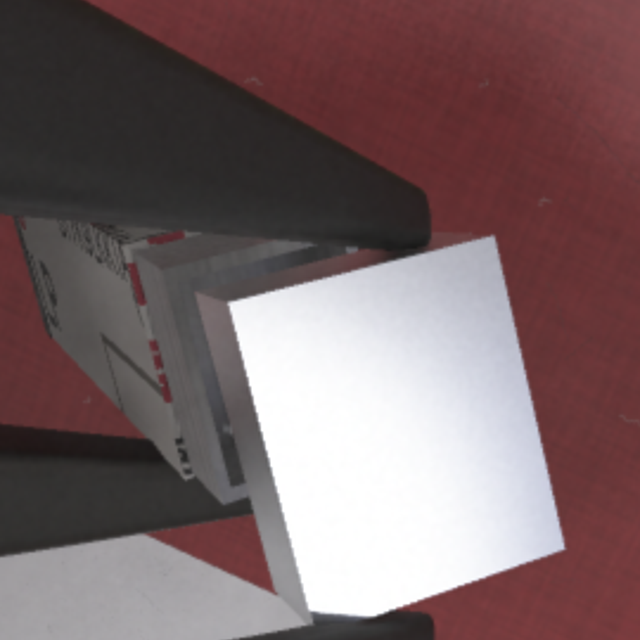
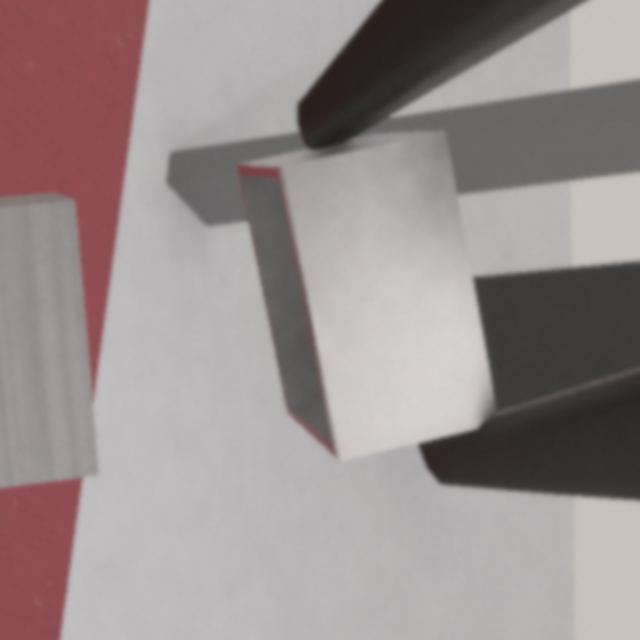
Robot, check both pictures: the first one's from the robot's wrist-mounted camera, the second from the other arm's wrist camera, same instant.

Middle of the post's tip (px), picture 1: (287, 362)
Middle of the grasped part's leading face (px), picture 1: (355, 409)
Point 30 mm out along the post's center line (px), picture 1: (372, 419)
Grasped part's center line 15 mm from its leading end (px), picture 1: (394, 427)
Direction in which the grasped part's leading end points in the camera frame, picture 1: [-0.43, -0.11, 0.90]
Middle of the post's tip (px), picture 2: (75, 325)
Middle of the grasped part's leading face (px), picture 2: (283, 303)
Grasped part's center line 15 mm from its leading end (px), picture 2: (402, 275)
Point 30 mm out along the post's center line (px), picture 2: (322, 299)
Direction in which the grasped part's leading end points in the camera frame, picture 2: [-0.97, 0.22, -0.09]
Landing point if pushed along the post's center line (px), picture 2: (75, 325)
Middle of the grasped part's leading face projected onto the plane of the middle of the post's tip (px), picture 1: (286, 362)

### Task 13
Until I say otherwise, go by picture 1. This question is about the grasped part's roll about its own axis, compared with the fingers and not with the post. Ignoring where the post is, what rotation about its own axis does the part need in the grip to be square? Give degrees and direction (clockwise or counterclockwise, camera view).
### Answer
15° clockwise

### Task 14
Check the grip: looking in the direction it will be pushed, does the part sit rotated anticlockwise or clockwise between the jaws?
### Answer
It sits rotated anticlockwise between the jaws.

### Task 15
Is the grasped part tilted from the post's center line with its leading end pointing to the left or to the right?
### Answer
Right

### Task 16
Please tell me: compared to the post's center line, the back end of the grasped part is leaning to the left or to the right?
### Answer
Left

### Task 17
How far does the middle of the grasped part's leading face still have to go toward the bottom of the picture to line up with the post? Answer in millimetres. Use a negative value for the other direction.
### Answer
0.0

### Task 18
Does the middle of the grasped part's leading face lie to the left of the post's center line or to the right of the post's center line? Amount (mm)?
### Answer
Left, 0.2 mm

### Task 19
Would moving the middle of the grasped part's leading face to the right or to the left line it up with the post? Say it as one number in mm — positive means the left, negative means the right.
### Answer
-0.2

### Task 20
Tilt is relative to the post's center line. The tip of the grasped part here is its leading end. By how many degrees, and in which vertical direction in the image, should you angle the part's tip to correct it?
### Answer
7° up

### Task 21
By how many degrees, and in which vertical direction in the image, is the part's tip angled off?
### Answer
7° down

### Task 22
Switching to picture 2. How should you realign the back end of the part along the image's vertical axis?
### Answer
Tilt it down

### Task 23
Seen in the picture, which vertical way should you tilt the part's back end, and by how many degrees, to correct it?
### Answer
Down, 7°
